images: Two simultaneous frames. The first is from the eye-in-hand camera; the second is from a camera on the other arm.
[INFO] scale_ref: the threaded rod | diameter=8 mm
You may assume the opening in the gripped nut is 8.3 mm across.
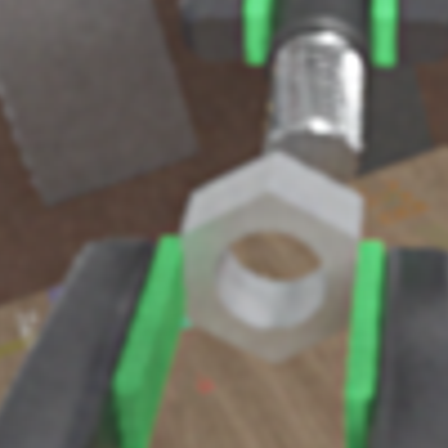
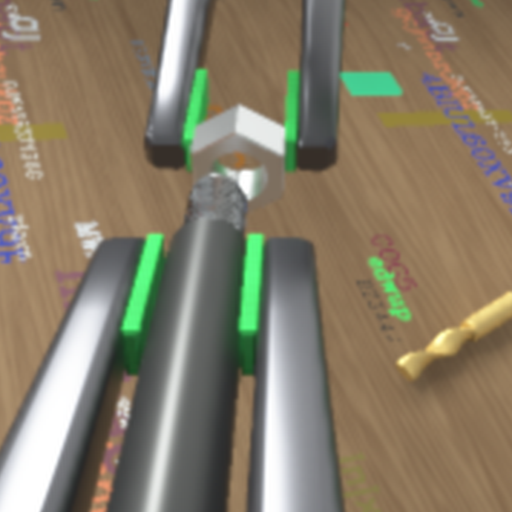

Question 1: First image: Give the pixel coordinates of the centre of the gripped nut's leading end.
(279, 236)
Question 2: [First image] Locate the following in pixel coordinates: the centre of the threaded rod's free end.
(311, 162)
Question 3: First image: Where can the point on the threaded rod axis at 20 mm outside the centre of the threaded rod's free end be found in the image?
(298, 329)
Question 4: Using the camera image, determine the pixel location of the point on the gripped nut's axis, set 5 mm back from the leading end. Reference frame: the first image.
(273, 268)
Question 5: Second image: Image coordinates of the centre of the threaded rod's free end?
(218, 199)
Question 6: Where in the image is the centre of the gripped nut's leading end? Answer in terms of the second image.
(237, 176)
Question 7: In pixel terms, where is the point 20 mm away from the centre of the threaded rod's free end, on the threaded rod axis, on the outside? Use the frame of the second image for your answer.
(227, 139)
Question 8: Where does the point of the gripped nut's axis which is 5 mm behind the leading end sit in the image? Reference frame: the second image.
(240, 156)
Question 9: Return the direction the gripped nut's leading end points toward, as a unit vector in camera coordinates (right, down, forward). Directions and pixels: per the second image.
[-0.02, 0.67, -0.75]
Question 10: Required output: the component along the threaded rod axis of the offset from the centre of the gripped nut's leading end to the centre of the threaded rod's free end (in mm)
8.6
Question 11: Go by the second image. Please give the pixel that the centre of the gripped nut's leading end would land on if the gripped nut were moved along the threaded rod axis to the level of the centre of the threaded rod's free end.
(234, 204)
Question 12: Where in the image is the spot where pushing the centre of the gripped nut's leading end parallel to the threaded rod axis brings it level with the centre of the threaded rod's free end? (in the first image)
(286, 169)
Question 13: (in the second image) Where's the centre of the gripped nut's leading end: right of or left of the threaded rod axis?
right
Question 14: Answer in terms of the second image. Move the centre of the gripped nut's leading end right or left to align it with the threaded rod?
left
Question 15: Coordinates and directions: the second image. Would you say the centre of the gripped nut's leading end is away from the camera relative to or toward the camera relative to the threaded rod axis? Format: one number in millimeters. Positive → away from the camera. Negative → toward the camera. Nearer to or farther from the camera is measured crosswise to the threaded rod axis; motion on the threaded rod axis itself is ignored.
+0.4
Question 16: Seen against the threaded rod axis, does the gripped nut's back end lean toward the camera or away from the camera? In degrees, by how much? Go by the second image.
11 degrees toward
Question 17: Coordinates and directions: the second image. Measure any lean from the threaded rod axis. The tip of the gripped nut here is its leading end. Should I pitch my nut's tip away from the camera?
No.
